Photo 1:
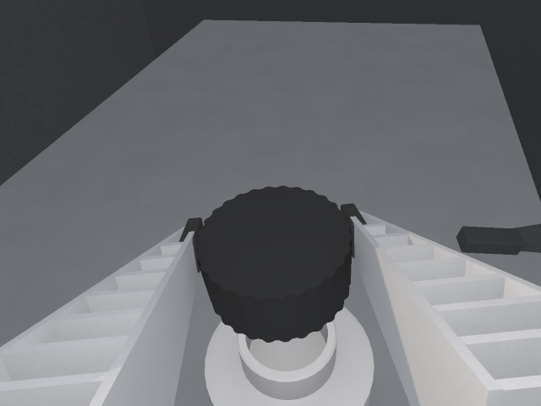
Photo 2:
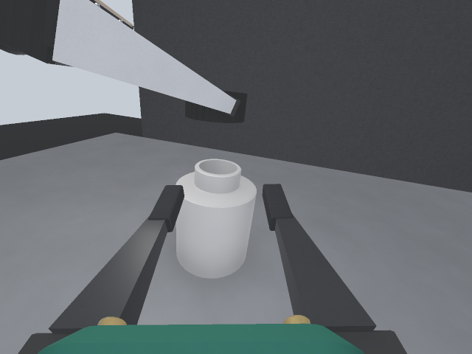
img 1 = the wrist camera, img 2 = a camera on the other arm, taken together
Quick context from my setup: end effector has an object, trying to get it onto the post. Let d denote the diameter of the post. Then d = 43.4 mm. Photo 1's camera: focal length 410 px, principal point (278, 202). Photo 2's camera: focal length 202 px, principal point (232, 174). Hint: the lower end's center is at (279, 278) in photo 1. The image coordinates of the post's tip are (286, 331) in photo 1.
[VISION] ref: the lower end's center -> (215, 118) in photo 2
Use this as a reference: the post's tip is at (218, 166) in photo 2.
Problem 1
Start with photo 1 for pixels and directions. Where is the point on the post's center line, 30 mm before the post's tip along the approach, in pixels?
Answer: (282, 288)
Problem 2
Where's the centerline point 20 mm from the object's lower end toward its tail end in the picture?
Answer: (273, 238)
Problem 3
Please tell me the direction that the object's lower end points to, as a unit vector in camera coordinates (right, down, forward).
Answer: [0.09, 0.76, 0.65]
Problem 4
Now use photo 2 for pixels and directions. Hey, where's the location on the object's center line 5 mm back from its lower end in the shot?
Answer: (215, 112)
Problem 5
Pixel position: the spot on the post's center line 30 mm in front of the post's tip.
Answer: (220, 134)
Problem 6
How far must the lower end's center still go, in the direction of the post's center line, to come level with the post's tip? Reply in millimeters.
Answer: 43.2 mm
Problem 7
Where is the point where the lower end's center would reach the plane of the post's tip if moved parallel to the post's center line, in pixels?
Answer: (212, 165)
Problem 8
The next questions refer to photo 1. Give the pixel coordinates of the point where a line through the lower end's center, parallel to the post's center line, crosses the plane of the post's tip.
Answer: (285, 344)
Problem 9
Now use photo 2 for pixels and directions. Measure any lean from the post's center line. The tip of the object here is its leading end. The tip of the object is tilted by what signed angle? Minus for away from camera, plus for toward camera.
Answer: +2°
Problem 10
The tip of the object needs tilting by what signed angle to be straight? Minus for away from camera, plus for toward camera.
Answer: -2°
